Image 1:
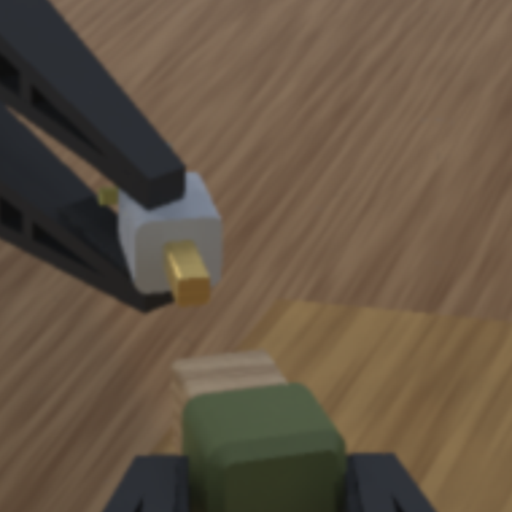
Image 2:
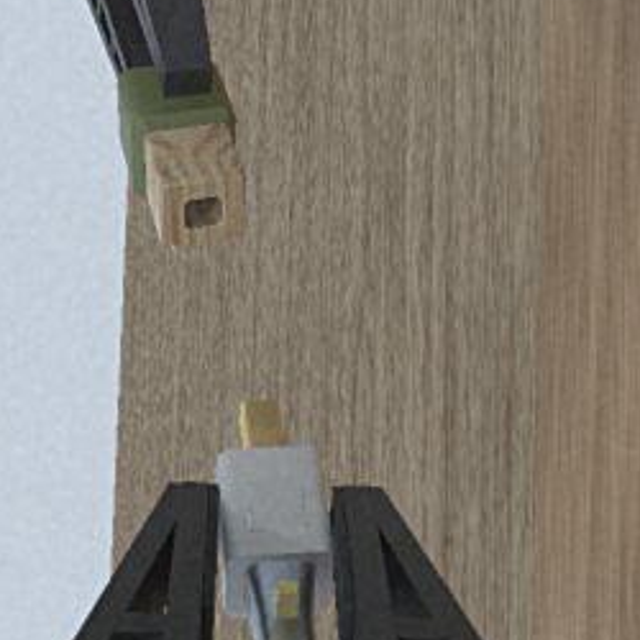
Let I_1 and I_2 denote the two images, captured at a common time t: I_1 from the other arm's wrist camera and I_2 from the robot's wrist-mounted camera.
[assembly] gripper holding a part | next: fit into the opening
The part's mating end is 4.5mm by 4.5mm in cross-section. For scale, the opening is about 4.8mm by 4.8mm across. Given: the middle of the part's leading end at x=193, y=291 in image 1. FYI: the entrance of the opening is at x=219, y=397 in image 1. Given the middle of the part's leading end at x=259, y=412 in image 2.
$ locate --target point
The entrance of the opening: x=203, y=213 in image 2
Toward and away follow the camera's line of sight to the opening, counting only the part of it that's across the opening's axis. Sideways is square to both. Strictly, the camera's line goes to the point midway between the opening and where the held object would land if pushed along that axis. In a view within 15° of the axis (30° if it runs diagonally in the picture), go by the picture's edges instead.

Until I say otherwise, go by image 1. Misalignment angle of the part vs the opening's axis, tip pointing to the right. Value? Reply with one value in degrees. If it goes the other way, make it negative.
-5
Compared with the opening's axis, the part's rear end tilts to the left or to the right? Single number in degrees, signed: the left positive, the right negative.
-5
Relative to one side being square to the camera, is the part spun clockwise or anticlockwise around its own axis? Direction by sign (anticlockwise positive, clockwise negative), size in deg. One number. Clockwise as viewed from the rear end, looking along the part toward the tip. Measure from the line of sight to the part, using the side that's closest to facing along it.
+20
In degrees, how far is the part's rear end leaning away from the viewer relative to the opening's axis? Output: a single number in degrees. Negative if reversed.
-7
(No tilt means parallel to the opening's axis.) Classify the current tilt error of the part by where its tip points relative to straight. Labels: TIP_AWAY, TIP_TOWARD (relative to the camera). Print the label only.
TIP_AWAY
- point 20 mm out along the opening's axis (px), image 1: x=179, y=326
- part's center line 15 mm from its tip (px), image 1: x=171, y=236
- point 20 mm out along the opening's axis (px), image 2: x=240, y=325
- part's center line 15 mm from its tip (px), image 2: x=271, y=521
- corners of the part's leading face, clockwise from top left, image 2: x=240, y=400, x=279, y=398, x=278, y=423, x=239, y=425
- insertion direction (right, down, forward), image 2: [-0.24, -0.69, 0.68]
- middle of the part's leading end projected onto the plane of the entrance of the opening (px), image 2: x=203, y=238
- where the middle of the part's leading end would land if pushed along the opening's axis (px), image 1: x=255, y=392
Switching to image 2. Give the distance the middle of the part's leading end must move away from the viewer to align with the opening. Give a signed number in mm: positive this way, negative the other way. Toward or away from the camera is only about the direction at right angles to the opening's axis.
-4
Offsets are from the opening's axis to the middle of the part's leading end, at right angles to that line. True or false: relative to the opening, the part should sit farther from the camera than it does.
False
